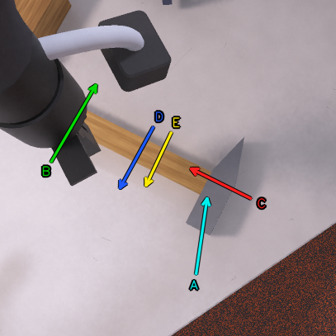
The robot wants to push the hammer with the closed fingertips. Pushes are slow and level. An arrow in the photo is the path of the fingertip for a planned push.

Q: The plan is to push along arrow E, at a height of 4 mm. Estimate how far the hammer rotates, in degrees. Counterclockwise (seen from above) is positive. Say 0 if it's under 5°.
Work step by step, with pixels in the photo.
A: The push goes from (171, 132) to (146, 185).
In the photo, it goes mostly down.
The center of mass is at (207, 187).
The push's line passes left of the center of mass.
Pushing down, left of the center of mass, turns it counterclockwise.
Answer: 40
